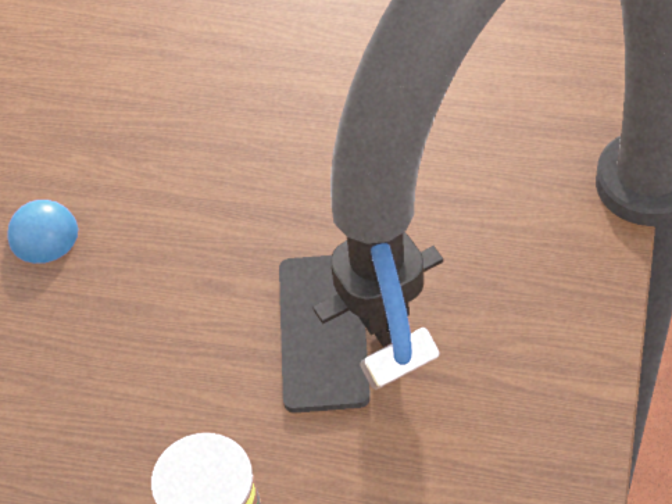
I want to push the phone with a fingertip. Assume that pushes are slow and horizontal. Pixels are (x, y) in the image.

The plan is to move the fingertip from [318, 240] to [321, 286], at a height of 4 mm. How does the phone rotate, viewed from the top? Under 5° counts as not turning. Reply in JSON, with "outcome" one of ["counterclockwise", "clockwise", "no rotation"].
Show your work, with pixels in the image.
In the image, it goes mostly down.
The center of mass is at [323, 330].
The push's line passes through the center of mass.
Pushing down, through the center of mass, slides it with almost no turn.
Answer: {"outcome": "no rotation"}
